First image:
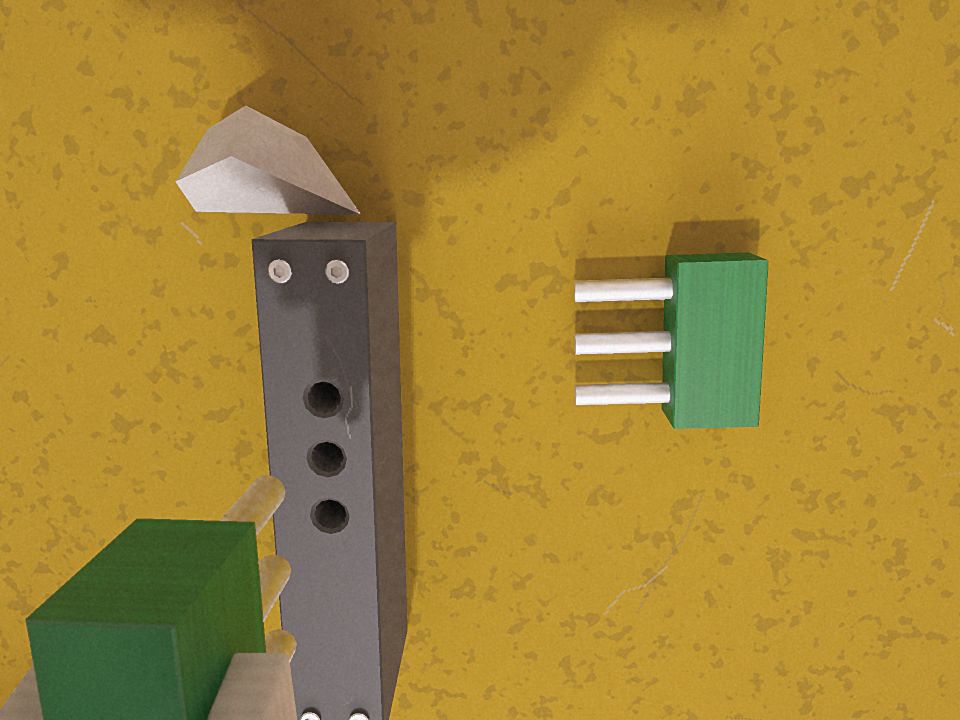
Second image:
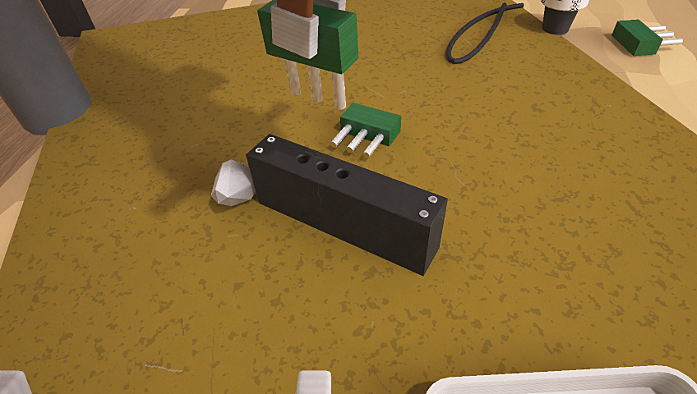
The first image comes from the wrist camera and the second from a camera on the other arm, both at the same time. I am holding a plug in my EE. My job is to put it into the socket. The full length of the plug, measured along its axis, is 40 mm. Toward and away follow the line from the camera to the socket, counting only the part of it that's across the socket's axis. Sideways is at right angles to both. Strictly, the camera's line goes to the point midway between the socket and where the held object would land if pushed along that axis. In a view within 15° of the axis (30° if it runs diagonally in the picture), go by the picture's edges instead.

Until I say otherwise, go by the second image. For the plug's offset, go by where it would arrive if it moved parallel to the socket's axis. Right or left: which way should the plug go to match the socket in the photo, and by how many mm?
Left, 1.5 mm
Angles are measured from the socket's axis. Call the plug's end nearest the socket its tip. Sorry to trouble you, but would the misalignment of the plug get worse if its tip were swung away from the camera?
Yes
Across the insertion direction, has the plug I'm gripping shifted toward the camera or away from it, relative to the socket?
It has shifted away from the camera.
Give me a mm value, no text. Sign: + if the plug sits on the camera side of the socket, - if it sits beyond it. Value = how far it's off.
-0.9
